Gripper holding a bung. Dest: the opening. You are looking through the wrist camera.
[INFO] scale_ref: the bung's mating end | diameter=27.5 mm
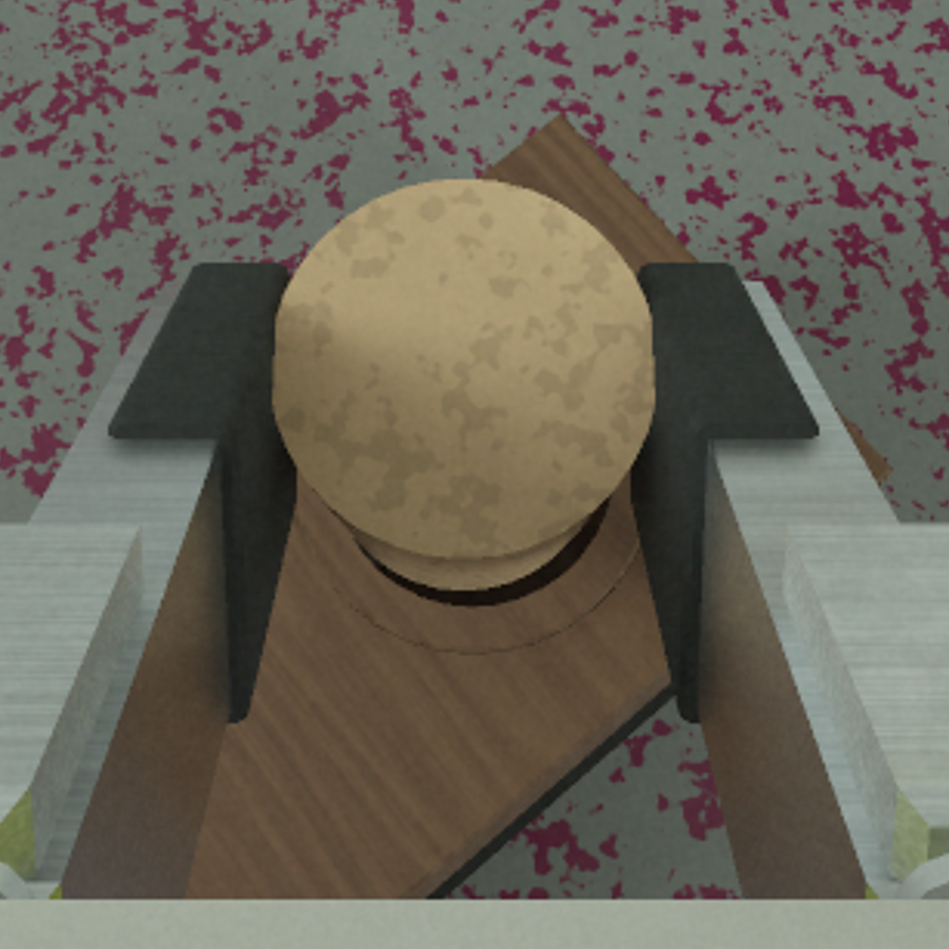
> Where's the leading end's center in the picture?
(463, 449)
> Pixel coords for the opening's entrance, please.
(473, 461)
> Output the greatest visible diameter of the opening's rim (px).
282 px
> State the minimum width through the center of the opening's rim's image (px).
277 px
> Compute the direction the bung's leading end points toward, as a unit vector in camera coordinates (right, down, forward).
[0.00, 0.38, 0.93]
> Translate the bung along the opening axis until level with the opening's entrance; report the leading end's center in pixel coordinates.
(473, 475)
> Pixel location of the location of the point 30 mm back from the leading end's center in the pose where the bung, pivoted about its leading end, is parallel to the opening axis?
(433, 366)
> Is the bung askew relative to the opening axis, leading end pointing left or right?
left
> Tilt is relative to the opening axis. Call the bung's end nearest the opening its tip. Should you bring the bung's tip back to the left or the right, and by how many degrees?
The right, 4°
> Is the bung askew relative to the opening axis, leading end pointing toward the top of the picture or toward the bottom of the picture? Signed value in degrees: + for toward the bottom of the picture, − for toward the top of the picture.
0
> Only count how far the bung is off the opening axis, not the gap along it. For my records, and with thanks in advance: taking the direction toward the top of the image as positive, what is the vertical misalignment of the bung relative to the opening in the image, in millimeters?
-1.4 mm
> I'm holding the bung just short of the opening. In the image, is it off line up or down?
down
